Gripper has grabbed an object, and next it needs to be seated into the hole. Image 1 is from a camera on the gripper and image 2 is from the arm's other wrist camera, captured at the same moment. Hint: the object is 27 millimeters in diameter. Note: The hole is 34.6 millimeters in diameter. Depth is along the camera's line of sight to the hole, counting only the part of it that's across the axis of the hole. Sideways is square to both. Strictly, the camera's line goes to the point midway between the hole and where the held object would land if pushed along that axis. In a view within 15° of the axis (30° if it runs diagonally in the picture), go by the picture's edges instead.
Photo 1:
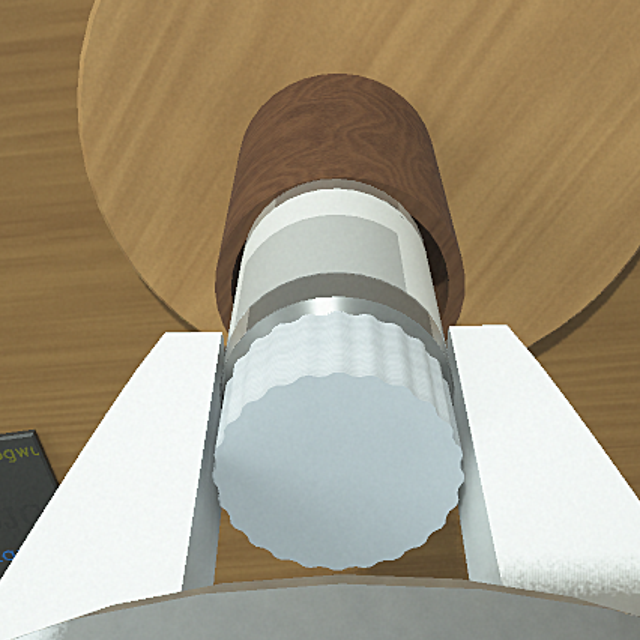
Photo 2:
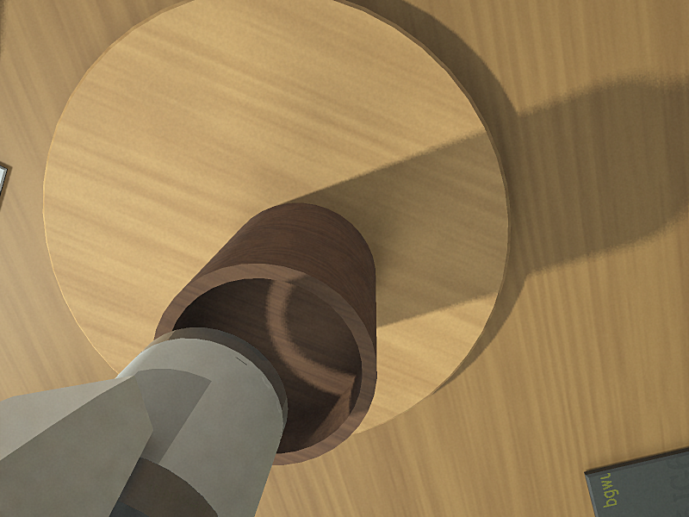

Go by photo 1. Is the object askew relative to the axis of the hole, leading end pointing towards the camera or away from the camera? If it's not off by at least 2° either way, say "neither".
away
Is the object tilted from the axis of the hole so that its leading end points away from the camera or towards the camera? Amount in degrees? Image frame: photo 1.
away, 3°
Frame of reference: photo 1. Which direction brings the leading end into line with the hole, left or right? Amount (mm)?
right, 0.7 mm
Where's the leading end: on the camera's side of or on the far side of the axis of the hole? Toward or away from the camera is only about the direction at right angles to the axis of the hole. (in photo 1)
camera's side
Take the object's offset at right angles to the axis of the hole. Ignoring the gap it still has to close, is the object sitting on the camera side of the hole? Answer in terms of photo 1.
Yes
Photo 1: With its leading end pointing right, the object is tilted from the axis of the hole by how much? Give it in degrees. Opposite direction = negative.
0
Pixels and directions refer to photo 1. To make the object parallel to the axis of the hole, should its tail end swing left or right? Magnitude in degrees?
0°
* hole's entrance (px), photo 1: [339, 292]
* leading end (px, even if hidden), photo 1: [334, 259]
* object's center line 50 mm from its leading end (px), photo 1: [338, 470]
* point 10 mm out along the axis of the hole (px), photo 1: [340, 327]
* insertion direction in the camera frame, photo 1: [0.01, -0.55, 0.84]
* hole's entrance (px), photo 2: [263, 371]
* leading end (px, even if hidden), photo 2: [212, 394]
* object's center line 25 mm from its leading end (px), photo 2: [143, 505]
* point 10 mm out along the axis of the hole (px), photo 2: [251, 403]
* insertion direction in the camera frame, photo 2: [0.05, -0.30, 0.95]
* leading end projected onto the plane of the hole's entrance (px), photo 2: [218, 381]
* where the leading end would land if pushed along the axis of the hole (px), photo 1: [333, 246]
